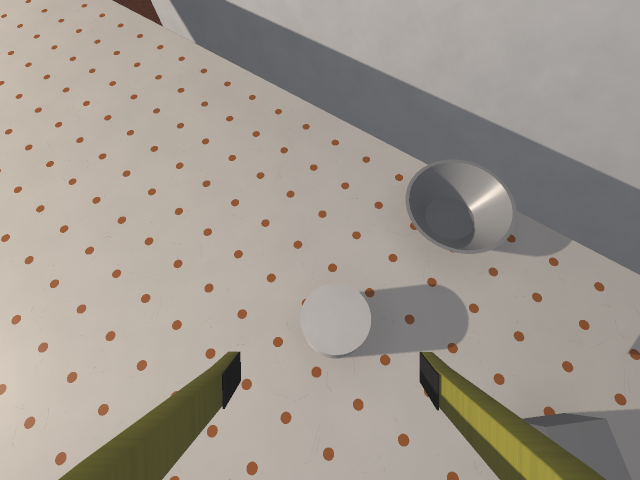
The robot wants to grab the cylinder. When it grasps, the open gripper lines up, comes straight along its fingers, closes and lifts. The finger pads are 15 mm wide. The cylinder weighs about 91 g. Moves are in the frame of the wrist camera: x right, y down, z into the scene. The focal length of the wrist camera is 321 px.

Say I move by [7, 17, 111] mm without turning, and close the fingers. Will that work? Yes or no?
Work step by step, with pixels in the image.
Open fingertips: [280, 334] and [386, 334]
Their height above the table: 18 mm
Way in: clear.
The fingers overlap it by 27 mm from their tips.
Width at the pads: 55 mm
Once gripped, the pads press on it about 10° from head-on.
Weight: about 91 g
Center of mass: [335, 321]
The pads can hold that.
Answer: Yes

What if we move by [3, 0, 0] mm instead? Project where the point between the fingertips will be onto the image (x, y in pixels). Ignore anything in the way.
[335, 366]

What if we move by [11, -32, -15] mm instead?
[355, 310]
